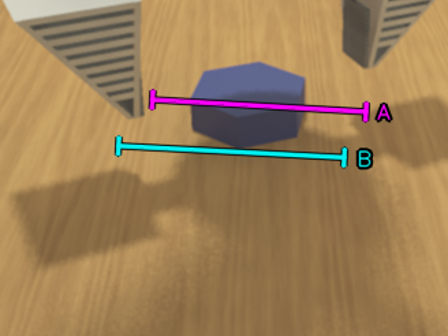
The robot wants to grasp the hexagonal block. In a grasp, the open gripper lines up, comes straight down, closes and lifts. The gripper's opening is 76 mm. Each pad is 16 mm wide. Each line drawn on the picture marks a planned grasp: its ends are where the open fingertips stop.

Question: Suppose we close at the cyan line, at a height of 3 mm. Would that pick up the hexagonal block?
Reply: No.
